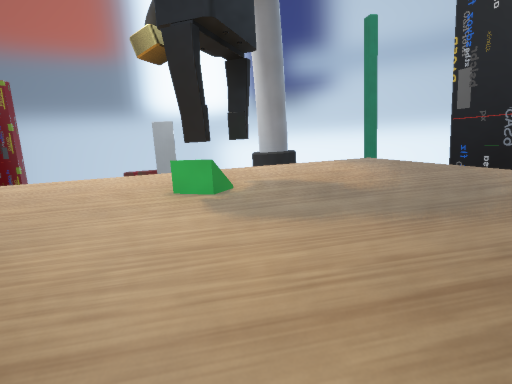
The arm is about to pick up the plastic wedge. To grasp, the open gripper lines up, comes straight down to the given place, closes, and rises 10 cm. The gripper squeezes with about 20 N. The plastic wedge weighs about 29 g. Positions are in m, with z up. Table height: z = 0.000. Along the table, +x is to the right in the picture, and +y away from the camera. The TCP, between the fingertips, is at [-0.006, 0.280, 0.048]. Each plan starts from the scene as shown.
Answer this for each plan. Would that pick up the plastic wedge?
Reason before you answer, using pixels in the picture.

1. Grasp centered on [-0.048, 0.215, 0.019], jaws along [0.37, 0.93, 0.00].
Open fingertips: [123, 190] and [194, 173]
Their height above the table: 0.019 m
Way in: a finger hits the plastic wedge at [184, 162].
Answer: No.

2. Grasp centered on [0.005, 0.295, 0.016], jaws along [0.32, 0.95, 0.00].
Open fingertips: [217, 176] and [249, 166]
Their height above the table: 0.016 m
Way in: a finger hits the plastic wedge at [202, 159].
Answer: No.
